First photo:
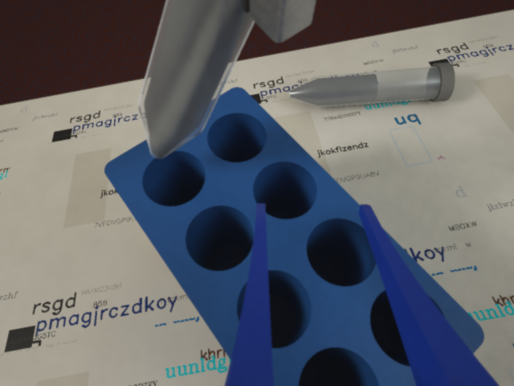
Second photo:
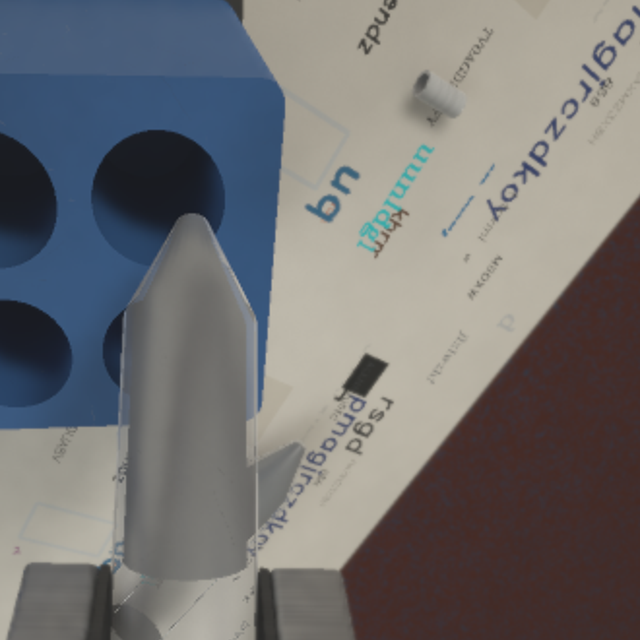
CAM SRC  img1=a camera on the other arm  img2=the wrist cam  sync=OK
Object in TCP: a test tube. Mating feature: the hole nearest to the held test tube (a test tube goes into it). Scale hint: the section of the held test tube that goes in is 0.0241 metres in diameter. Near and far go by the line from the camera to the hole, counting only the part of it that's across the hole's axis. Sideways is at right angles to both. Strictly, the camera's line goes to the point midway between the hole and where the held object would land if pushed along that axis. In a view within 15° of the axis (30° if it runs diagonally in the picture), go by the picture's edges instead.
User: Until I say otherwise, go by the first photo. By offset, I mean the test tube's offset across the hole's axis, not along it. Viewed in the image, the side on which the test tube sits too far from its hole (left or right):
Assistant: Left
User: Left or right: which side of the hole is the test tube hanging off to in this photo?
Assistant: left
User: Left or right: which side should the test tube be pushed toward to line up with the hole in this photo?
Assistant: right
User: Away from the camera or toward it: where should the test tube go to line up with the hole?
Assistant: Toward it
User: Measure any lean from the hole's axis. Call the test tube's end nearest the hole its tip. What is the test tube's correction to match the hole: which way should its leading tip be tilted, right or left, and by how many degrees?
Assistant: Right, 30 degrees
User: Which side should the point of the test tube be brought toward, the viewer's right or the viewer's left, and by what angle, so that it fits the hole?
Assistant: The viewer's right, 30°
